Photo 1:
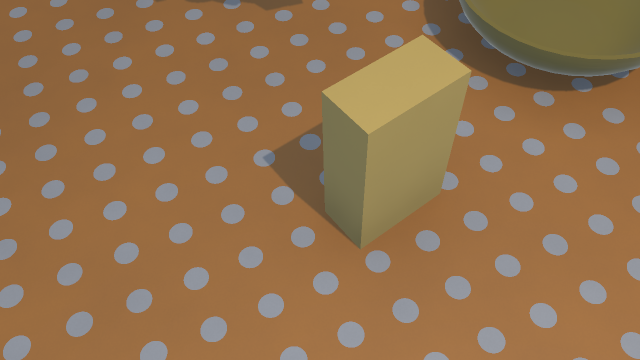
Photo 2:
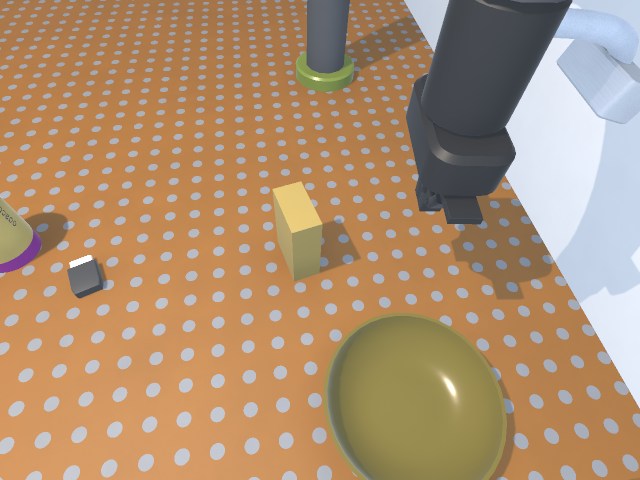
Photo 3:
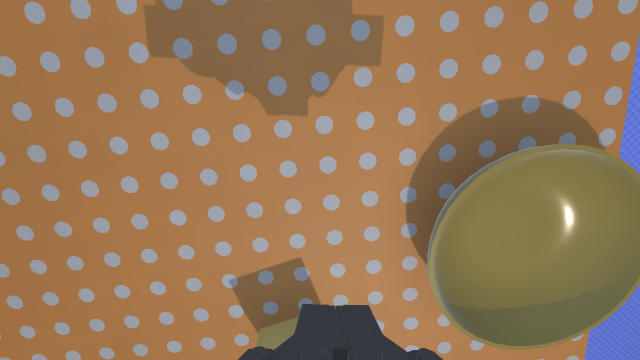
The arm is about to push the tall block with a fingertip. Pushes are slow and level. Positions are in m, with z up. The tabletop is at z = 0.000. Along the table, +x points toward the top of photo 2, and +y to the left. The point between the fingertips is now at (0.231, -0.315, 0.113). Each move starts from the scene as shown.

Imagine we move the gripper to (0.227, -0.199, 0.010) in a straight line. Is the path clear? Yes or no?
No

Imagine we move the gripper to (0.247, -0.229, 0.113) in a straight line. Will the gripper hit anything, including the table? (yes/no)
no

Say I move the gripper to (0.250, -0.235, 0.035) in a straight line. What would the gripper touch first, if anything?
The tall block

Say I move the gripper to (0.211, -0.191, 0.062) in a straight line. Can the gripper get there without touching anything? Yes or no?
No
